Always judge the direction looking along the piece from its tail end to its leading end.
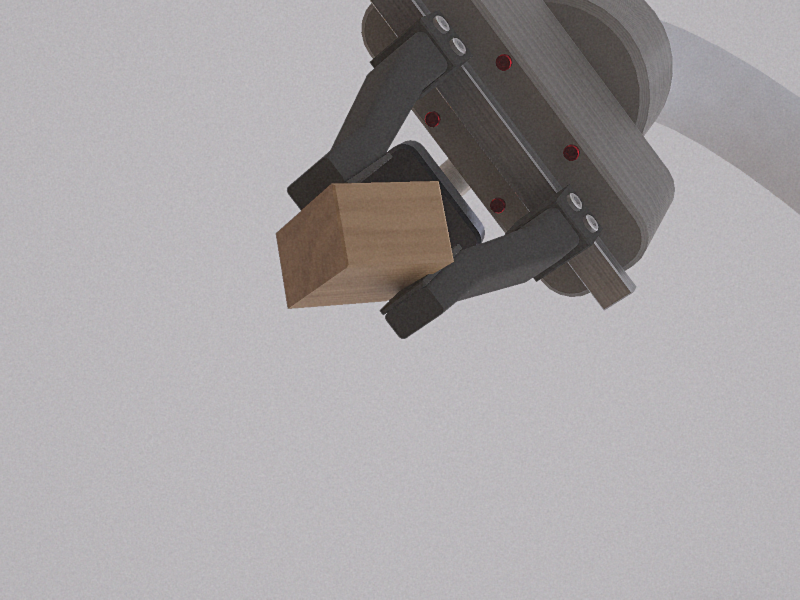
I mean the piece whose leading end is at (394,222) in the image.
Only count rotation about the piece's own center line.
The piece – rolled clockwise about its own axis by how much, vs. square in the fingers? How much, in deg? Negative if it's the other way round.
-31
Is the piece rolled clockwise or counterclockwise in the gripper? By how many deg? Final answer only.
Counterclockwise, 31 degrees
